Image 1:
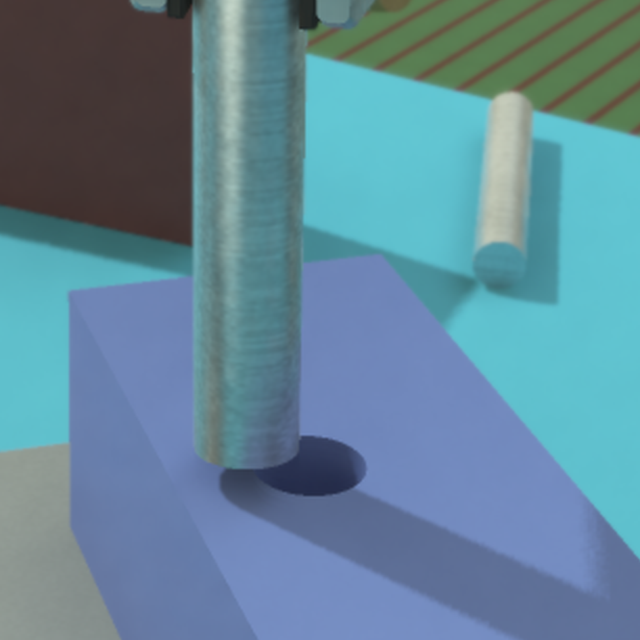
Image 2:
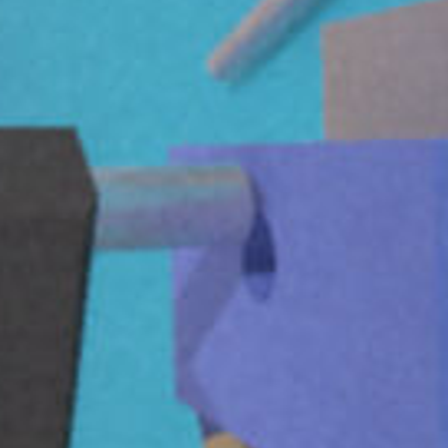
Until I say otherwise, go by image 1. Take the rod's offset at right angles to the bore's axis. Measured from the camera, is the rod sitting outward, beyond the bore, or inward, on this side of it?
Inward
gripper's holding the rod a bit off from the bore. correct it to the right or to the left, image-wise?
to the right
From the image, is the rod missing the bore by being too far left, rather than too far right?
Yes
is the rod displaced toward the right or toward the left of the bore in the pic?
toward the left
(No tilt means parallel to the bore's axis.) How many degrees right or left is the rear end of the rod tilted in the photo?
2° left.
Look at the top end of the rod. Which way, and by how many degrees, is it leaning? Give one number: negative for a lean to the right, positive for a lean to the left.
+2°
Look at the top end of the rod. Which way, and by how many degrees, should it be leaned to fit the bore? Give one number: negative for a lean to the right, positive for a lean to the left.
-2°
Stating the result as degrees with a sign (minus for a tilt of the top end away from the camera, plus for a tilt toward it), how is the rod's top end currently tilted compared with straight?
-6°
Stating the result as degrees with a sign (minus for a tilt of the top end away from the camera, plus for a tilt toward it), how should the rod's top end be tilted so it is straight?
+6°
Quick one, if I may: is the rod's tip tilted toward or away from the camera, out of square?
Toward
